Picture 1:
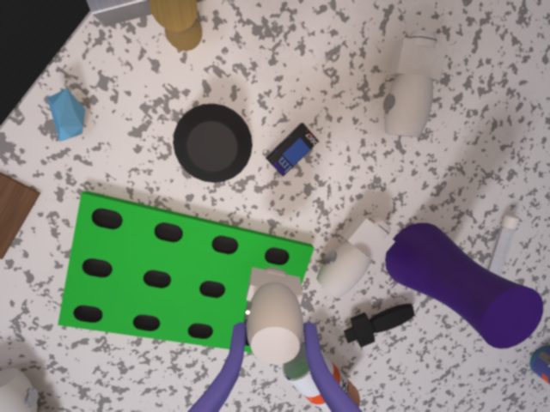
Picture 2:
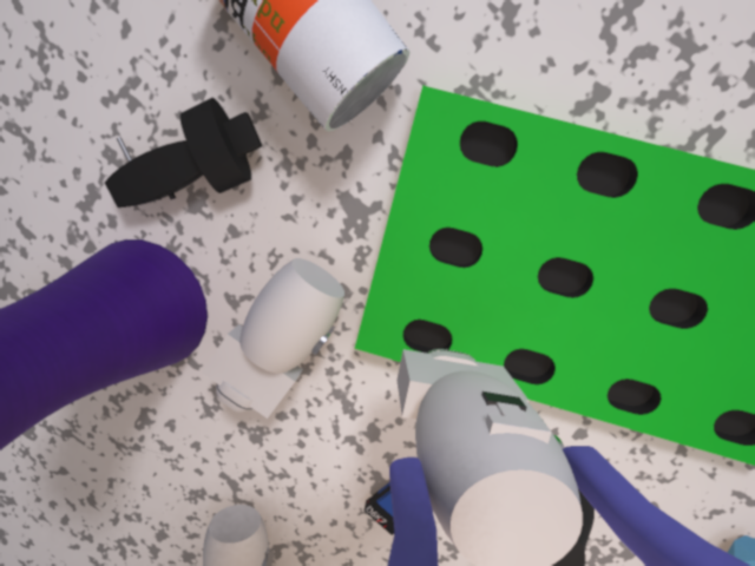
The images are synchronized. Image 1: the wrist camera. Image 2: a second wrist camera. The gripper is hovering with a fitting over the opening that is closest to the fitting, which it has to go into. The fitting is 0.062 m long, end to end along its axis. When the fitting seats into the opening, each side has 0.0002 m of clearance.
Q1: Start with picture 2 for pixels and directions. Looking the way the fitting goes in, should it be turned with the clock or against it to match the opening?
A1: With it
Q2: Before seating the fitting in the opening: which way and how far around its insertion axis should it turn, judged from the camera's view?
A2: clockwise 4°
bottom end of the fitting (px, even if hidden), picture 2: [446, 365]
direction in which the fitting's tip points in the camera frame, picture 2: [-0.02, -0.22, 0.97]
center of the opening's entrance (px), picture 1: [277, 256]
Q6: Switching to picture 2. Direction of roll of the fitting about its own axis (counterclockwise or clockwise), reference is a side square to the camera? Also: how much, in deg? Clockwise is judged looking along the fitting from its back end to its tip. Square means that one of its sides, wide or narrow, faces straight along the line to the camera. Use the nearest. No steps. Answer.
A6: clockwise, 35 deg
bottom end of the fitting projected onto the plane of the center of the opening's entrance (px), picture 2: [444, 334]
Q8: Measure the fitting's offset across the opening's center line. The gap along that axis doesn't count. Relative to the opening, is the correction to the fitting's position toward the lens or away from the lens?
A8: Away from the lens
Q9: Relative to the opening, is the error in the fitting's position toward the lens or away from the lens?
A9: Toward the lens
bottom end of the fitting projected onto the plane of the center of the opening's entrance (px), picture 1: [268, 258]
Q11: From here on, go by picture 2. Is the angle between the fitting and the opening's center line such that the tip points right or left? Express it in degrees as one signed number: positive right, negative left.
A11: -9
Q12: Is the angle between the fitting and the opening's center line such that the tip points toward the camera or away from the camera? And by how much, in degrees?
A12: away, 2 deg
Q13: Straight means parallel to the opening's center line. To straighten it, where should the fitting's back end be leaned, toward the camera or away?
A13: It should be leaned away from the camera.
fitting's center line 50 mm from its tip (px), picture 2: [494, 473]
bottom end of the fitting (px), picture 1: [274, 274]
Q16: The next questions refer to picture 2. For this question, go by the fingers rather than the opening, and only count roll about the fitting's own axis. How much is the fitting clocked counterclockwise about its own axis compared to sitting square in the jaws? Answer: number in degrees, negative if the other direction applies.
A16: -14
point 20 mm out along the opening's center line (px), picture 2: [426, 362]
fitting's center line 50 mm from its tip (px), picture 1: [275, 327]
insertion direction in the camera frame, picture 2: [0.13, -0.27, 0.95]
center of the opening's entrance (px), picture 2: [427, 337]
